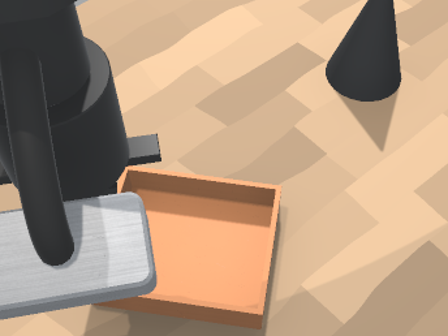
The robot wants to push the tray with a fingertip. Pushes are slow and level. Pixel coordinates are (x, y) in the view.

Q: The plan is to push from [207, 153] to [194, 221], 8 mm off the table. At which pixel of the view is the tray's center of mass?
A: [189, 246]

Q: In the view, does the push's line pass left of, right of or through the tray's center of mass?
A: Through it

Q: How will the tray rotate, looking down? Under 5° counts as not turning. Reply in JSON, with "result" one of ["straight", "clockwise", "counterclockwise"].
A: {"result": "straight"}
